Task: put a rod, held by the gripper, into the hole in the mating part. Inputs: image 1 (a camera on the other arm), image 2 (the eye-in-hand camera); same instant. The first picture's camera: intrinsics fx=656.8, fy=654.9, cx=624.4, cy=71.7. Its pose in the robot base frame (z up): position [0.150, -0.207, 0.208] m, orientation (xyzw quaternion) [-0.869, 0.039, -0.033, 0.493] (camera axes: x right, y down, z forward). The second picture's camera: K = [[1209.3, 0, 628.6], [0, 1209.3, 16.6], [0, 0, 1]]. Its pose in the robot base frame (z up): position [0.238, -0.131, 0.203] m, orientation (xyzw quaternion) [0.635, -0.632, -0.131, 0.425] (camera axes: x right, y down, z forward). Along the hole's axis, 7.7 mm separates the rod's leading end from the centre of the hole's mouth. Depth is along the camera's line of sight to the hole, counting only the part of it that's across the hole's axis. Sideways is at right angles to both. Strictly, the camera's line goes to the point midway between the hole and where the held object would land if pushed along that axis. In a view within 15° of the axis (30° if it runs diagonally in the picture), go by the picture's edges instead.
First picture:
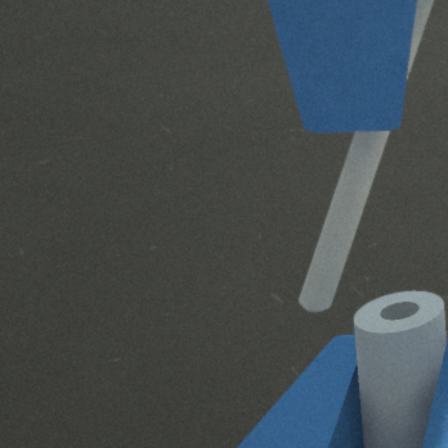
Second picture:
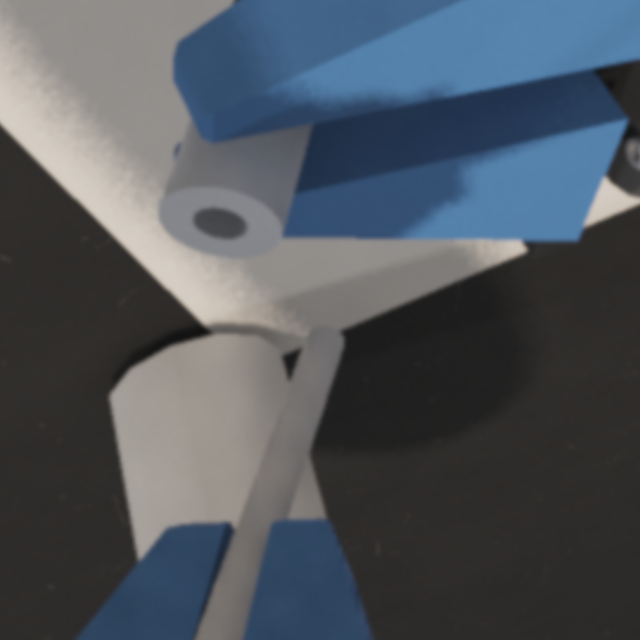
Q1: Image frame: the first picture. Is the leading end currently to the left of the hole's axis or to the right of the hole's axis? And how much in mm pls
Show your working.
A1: Leading end at [313, 306], hole at [399, 310]
Gap along the axis ≈ 7.7 mm
Pushed straight in, it lands at [318, 360]
Its miss has a component of 85.4 px to the left
Scale that way ≈ 7.6 px/mm
Offset = 85.4 / 7.6 = 11.2 mm
Answer: left, 11.2 mm

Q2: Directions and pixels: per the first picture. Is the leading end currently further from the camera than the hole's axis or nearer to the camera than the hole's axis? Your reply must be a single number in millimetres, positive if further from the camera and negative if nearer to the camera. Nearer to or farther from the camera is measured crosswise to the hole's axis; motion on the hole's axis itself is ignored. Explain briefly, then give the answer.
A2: The first picture: leading end at [313, 306], hole at [399, 310]
The second picture: leading end at [326, 336], hole at [220, 223]
Let g be the gap along the axis, d the offset away from the first picture's camera, and s the offset to the right in the first picture
s ≈ -11.2 mm
In the first picture it looks 2.4 mm out along the axis: 0.9 g + 0.43 d + 0.02 s = 2.4
In the second picture it looks 14.3 mm across the axis (right is positive): -0.85 d - 0.52 s = 14.3
Solving: g = 7.7 mm, d = -10.0 mm
Answer: -10.0

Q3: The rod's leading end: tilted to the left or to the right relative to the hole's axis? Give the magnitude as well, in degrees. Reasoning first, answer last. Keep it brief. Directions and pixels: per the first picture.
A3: Leading end at [313, 306]
20 mm back along its center line: [360, 166]
If it were straight, that would be at [300, 160]
The difference has a component of 59.6 px to the right
At about 8.46 px/mm, that's 59.6 / 8.46 = 7.0 mm
Its back end leans asin(7.0 / 20) = 20° that way, so its leading end points to the left
Answer: left, 20°
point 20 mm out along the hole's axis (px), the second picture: [165, 396]
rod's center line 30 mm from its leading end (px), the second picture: [248, 563]
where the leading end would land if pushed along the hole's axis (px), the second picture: [340, 275]

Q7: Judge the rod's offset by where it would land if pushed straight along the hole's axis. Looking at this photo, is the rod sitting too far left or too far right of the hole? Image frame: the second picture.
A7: It's sitting too far right.
